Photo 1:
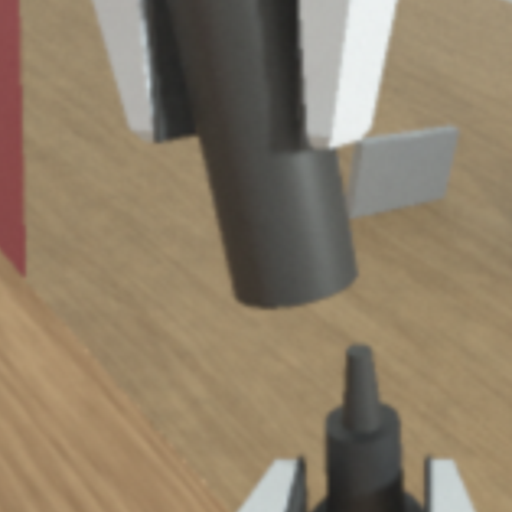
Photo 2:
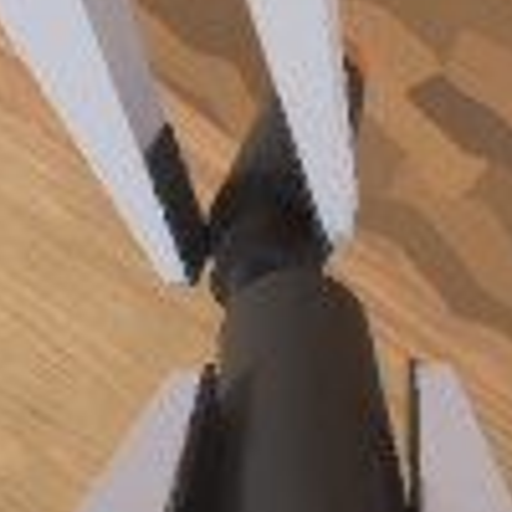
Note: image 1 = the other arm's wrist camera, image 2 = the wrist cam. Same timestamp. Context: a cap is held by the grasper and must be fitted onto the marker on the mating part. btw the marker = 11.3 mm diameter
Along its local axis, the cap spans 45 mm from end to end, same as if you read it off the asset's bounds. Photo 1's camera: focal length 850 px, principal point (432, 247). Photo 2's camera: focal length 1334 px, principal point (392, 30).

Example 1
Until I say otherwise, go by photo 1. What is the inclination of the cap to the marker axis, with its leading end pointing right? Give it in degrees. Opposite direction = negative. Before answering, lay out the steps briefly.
Leading end at (297, 285)
30 mm back along its center line: (248, 40)
If it were straight, that would be at (279, 40)
The difference has a component of 32.1 px left
At about 9.02 px/mm, that's 32.1 / 9.02 = 3.6 mm
Its rear end leans asin(3.6 / 30) = 7° that way, so its leading end points right
Final answer: 7

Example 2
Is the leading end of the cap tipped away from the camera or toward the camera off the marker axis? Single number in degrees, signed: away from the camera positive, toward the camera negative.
-5

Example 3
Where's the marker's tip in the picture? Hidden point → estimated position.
(359, 350)

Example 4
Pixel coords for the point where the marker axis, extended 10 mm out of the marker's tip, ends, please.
(355, 279)

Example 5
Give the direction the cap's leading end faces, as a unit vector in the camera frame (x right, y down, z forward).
[0.14, 0.94, 0.31]

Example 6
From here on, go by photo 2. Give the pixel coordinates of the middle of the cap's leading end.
(294, 338)

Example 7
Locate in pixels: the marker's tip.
(239, 319)

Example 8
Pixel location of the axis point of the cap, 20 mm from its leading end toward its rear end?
(304, 439)

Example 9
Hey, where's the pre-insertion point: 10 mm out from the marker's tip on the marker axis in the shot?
(225, 358)

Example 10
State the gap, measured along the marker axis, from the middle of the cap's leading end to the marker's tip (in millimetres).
9.3

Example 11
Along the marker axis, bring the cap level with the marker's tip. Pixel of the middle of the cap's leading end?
(303, 302)

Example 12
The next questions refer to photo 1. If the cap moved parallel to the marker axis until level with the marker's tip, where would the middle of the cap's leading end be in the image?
(301, 350)
